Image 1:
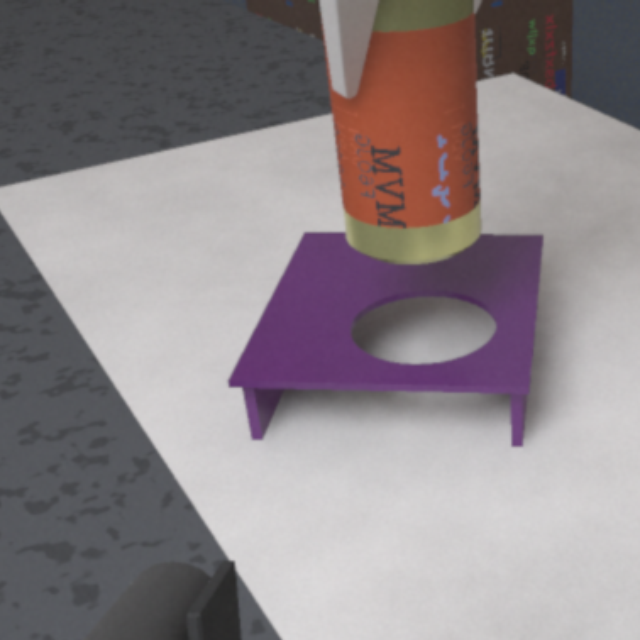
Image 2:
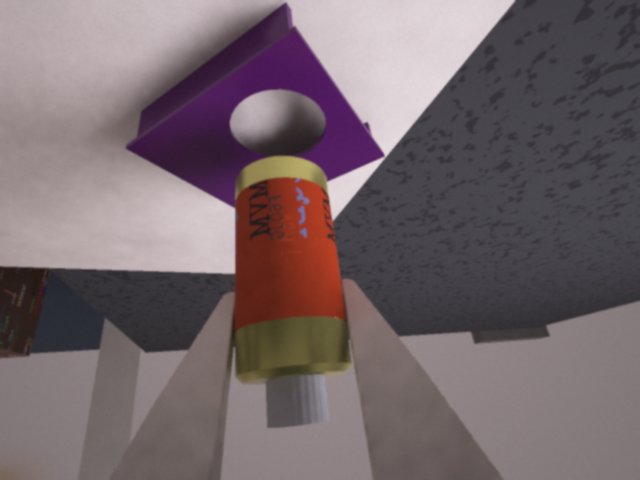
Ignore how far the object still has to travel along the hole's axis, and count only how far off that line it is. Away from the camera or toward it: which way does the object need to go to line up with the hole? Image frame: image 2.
toward
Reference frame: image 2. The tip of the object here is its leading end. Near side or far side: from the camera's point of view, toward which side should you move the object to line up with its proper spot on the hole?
Near side
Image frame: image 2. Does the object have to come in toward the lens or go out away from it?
in
